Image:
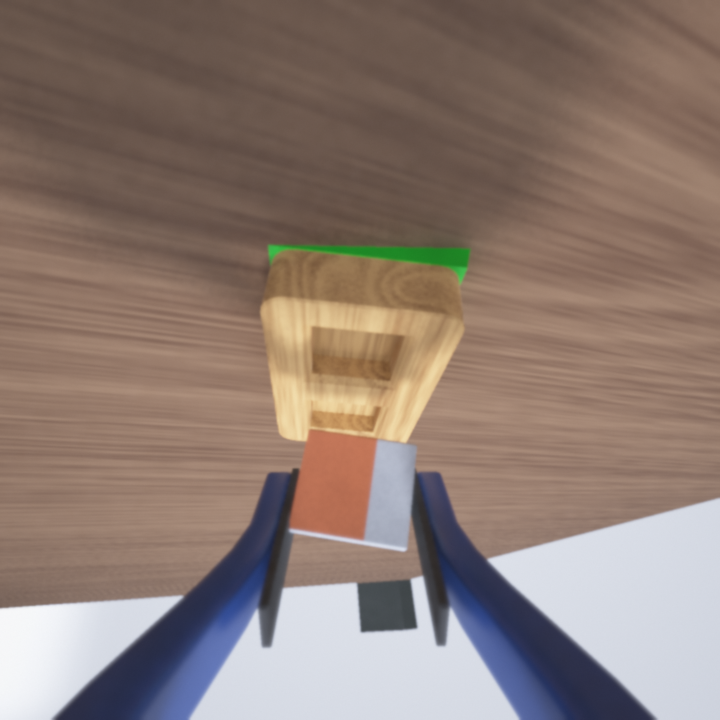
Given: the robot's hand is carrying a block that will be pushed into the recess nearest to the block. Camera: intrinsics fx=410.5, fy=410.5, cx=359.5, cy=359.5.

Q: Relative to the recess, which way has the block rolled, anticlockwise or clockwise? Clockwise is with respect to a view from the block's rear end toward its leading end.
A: Anticlockwise

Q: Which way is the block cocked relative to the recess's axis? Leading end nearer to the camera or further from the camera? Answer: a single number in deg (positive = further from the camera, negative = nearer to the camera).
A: -10

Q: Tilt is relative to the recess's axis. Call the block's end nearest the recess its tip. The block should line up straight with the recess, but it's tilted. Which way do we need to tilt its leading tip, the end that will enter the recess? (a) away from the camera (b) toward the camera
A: a

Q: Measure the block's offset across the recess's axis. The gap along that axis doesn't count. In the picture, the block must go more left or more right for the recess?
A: More left

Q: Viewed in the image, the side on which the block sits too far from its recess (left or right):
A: Right

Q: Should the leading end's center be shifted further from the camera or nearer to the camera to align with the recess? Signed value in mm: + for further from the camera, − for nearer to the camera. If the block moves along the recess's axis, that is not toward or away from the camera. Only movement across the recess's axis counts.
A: 2

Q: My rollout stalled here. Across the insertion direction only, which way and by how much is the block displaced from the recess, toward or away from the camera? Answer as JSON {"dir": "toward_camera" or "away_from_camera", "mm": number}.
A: {"dir": "toward_camera", "mm": 2}

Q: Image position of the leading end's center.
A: (362, 446)

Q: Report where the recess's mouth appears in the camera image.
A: (354, 361)

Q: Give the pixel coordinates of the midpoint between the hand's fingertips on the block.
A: (354, 482)

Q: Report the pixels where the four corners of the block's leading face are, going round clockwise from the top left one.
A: (311, 428), (414, 443), (405, 462), (321, 449)

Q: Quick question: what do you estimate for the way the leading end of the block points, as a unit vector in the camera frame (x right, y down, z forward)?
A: [0.15, -0.91, 0.40]

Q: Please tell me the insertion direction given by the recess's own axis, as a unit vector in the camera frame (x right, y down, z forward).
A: [0.05, -0.83, 0.55]

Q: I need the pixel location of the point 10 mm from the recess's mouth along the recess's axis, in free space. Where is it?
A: (351, 393)

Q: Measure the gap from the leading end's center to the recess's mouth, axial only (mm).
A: 25

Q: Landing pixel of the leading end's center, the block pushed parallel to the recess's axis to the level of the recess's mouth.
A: (367, 358)
